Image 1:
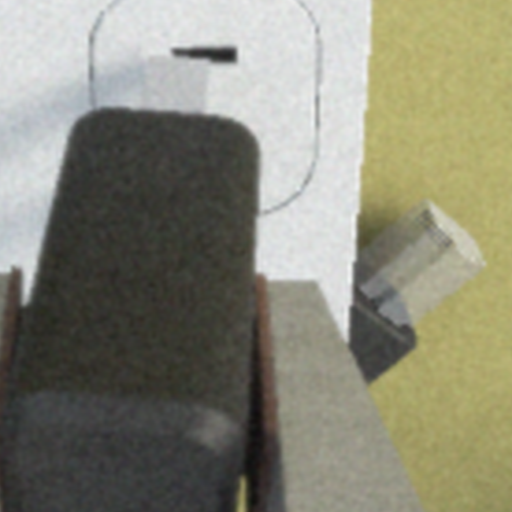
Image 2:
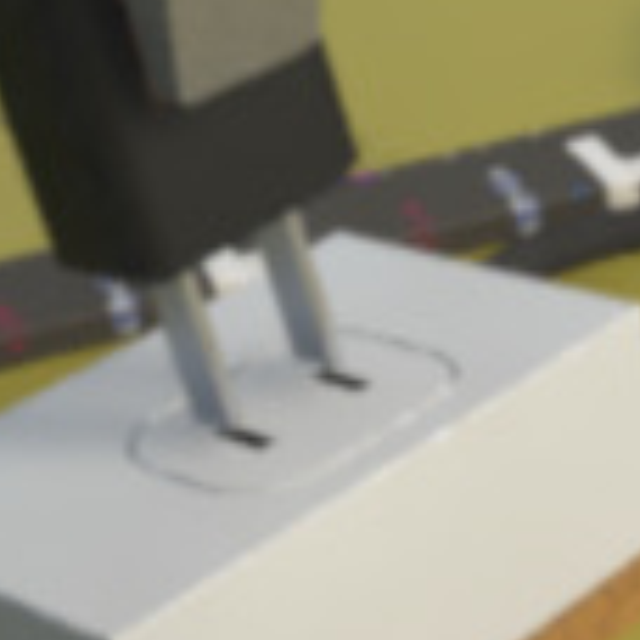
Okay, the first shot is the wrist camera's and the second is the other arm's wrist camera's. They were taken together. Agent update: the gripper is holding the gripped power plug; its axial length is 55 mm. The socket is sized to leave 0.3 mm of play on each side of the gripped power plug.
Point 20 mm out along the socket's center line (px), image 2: (252, 215)
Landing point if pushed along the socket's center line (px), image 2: (273, 401)
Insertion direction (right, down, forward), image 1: [0.01, -0.64, 0.77]
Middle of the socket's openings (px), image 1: (205, 106)
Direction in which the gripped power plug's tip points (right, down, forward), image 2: [0.25, 0.88, 0.40]
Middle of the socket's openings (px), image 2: (293, 408)
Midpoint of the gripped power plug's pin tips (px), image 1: (177, 110)
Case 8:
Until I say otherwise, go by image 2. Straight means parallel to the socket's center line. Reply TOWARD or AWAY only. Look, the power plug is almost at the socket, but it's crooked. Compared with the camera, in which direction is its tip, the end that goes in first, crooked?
TOWARD
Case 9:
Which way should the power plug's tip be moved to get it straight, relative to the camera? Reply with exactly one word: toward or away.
away
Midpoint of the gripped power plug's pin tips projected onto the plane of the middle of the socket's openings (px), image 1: (177, 106)
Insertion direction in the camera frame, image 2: [0.14, 0.90, 0.42]
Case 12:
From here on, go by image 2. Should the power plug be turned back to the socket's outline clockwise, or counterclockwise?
counterclockwise
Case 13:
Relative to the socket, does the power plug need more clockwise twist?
No.
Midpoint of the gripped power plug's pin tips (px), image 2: (271, 393)
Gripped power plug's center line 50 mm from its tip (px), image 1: (125, 479)
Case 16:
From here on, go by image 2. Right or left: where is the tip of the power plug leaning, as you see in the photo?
right
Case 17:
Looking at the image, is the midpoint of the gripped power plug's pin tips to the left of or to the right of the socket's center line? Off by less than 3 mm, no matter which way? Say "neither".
neither
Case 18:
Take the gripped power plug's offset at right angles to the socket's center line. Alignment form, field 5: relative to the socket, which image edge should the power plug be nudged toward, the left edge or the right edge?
Right edge
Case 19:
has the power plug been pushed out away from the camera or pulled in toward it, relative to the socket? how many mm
pushed out away from the camera, 2.5 mm
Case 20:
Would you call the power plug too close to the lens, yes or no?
No
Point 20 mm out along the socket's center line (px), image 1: (210, 216)
